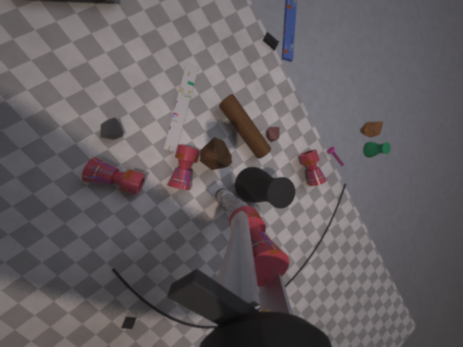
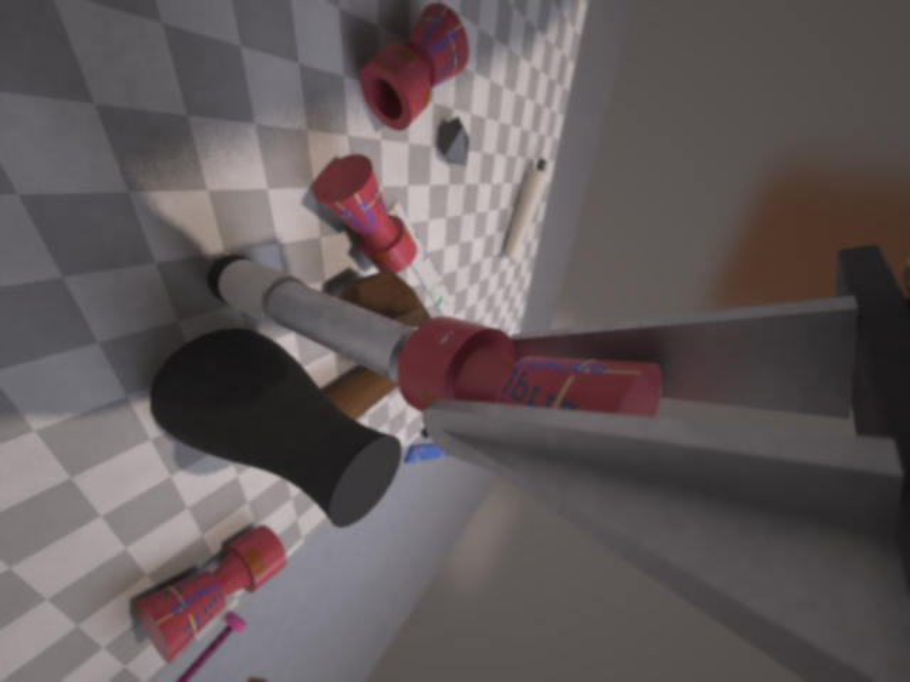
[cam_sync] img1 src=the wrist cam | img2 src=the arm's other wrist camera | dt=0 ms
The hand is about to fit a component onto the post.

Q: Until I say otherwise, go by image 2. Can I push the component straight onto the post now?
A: No. Tilt the component's rear end 18° away from the camera, pivoting on its leading end. Shift the component 0.16 cm down in the image and 0.47 cm away from the camera. Then slide it straight on.
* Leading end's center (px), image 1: (243, 219)
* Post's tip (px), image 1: (241, 211)
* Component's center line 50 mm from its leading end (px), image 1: (263, 260)
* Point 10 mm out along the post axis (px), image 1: (245, 213)
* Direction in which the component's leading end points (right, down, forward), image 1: [-0.25, -0.37, 0.89]
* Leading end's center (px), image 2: (438, 364)
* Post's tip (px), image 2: (412, 358)
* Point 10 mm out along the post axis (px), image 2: (436, 369)
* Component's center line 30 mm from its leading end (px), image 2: (517, 396)
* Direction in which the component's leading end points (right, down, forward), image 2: [-0.72, -0.25, 0.65]
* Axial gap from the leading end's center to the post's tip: 1.22 cm
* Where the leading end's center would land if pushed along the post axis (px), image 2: (407, 350)
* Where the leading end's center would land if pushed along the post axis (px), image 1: (240, 215)
